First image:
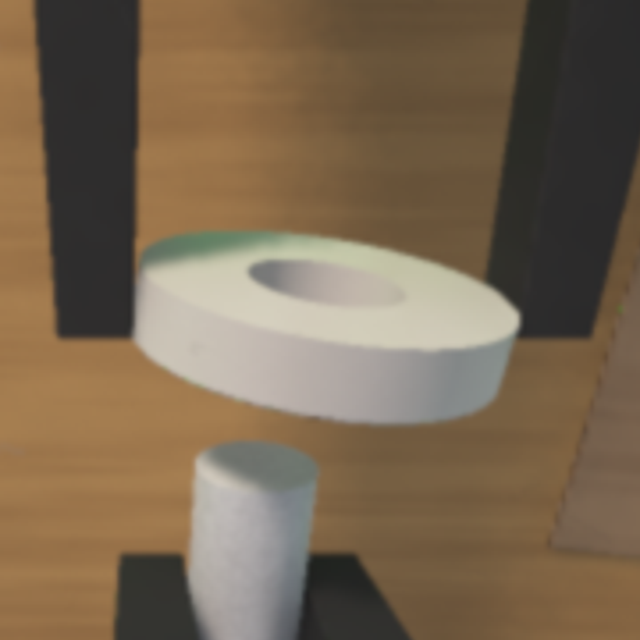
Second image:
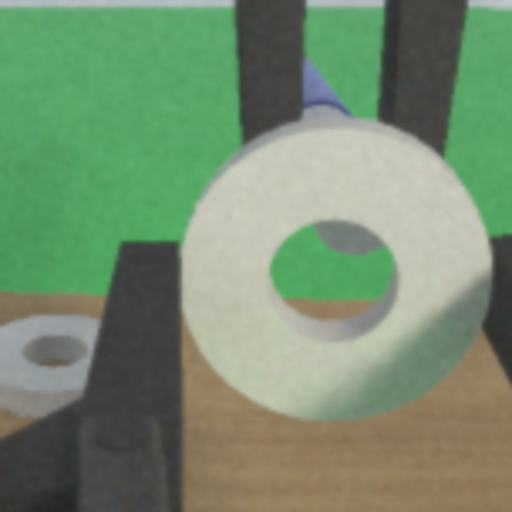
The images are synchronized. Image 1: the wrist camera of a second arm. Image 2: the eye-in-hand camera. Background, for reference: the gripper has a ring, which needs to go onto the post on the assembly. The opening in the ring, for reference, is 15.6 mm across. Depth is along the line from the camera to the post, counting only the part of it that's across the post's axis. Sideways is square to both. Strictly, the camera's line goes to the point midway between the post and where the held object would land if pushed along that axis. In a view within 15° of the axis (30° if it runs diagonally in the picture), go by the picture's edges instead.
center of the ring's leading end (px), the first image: [310, 351]
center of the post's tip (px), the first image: [256, 465]
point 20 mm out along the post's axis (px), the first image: [274, 272]
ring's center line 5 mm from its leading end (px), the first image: [321, 302]
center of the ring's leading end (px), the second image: [330, 263]
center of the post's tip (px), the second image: [358, 210]
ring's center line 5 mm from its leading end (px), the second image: [332, 276]
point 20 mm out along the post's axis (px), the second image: [385, 258]
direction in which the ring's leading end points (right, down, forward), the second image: [0.12, -0.35, 0.93]
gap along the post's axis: 11.1 mm
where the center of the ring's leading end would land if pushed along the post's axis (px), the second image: [319, 236]
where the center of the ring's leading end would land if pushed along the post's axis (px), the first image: [299, 451]

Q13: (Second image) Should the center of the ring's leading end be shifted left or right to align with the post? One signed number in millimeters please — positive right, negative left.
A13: 6.1

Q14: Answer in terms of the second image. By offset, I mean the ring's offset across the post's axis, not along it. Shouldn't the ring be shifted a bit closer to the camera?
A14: Yes

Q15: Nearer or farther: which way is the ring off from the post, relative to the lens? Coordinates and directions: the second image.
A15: Farther

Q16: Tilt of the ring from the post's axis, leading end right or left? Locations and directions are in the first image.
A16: left

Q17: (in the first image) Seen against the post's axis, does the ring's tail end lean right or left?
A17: right

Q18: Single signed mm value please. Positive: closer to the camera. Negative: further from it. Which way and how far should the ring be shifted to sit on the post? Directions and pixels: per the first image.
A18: 4.4
